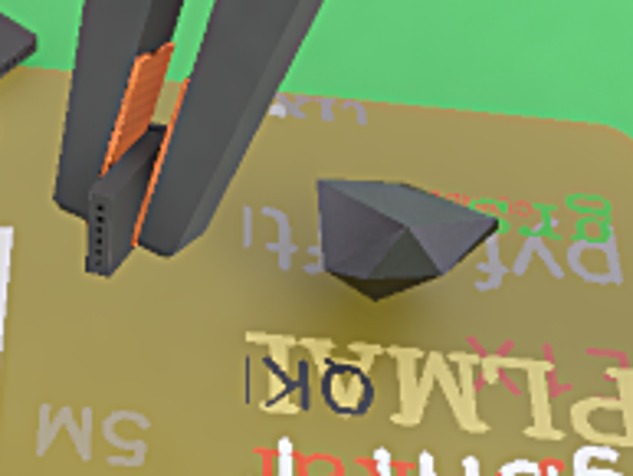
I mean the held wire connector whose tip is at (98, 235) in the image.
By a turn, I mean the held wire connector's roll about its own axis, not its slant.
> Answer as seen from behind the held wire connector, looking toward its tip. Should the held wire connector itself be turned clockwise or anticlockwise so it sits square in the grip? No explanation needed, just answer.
Anticlockwise
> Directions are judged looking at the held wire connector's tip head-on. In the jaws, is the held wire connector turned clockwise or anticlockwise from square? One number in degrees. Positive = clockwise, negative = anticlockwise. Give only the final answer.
-11
